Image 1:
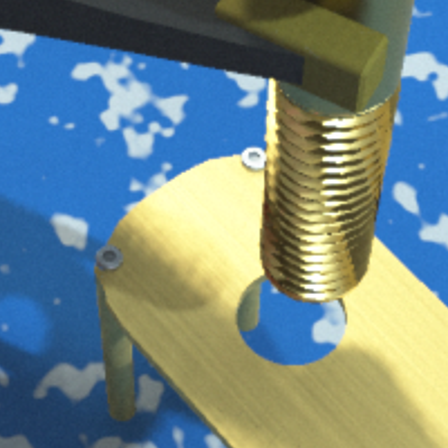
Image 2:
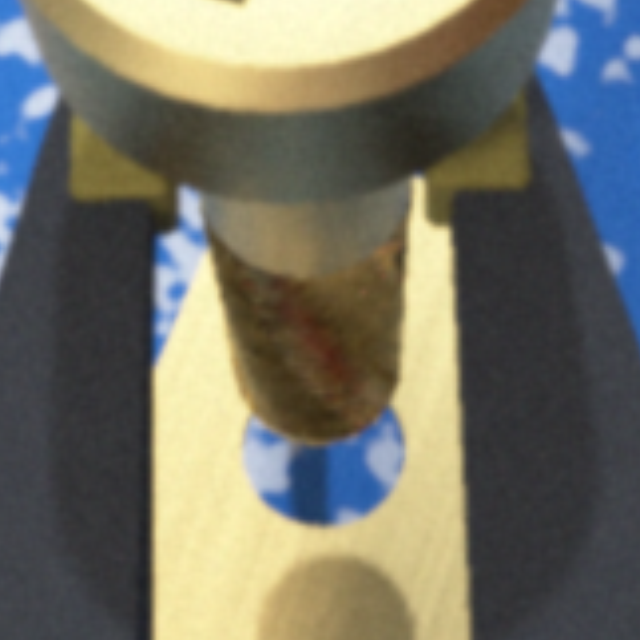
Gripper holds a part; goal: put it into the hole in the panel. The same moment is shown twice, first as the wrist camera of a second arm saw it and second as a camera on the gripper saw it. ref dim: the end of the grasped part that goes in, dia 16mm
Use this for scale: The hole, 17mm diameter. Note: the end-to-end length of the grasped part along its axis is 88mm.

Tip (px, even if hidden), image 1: x=313, y=257
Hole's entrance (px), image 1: x=291, y=316
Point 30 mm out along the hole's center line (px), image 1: x=302, y=209
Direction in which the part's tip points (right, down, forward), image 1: [-0.01, 0.51, 0.86]
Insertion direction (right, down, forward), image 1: [-0.01, 0.51, 0.86]
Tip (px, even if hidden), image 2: x=317, y=366
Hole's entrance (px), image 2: x=323, y=446
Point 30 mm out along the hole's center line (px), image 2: x=317, y=355
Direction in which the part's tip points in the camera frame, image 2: [0.05, 0.40, 0.92]
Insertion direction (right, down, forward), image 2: [0.05, 0.40, 0.92]
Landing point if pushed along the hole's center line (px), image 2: x=321, y=423
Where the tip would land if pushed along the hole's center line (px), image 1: x=306, y=322
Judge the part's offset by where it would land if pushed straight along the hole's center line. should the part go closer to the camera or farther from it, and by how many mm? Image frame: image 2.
closer to the camera, 2.4 mm
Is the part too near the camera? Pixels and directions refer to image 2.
No
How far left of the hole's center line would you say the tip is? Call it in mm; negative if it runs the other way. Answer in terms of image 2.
0.0
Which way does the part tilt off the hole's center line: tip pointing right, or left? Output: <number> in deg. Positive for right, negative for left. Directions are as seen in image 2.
0
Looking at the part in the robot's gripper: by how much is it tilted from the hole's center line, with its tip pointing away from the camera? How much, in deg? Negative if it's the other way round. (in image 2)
0
